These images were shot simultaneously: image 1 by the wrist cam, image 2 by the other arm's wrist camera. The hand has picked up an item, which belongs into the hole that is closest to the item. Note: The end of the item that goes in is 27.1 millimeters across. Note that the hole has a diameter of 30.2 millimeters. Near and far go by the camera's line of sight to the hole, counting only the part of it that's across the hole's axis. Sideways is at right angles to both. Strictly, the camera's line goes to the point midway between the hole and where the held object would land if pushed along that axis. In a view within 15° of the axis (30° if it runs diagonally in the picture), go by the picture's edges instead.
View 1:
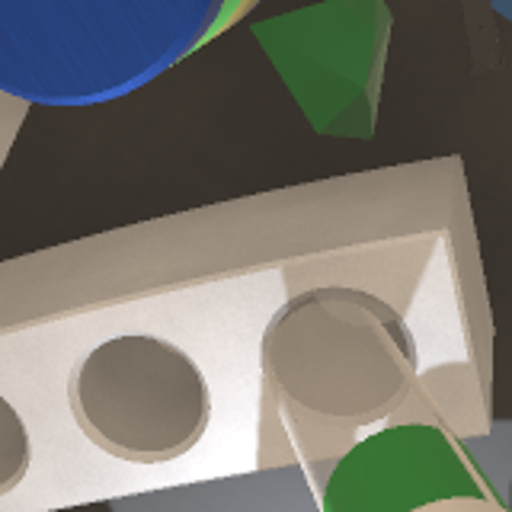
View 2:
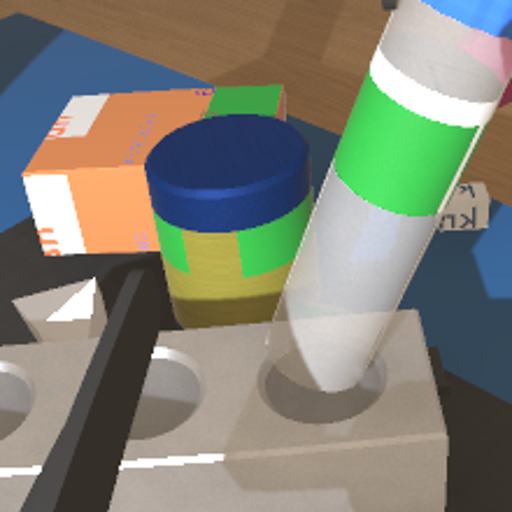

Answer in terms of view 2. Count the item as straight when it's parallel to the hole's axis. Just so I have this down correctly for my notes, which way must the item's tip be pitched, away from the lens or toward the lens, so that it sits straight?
Toward

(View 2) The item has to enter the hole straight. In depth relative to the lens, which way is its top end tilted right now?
Toward the lens

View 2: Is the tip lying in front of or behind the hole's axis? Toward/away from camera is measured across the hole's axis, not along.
Behind

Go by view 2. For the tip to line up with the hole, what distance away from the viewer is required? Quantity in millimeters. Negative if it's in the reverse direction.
-3

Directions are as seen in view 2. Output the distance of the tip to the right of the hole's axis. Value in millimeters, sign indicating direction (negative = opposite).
-1

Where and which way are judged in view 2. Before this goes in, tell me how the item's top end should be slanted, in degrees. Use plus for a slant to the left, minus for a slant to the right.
+21°

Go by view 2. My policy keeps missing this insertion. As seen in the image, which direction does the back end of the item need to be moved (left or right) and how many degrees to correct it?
Left, 21 degrees
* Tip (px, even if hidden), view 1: (325, 357)
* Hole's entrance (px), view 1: (338, 359)
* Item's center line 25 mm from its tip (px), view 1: (354, 410)
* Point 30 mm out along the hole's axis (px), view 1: (317, 428)
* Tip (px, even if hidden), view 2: (315, 354)
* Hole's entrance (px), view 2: (322, 375)
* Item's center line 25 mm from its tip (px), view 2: (345, 283)
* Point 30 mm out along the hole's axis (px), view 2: (313, 284)
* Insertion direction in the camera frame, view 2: [-0.01, 0.78, 0.63]
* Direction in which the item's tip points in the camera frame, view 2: [-0.37, 0.72, 0.59]
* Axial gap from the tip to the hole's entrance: 5 mm
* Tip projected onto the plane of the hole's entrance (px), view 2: (316, 367)
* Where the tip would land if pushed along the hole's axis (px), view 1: (329, 347)

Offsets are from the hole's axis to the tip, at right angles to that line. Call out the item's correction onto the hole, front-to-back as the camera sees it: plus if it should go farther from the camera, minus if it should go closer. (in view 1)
+2 mm
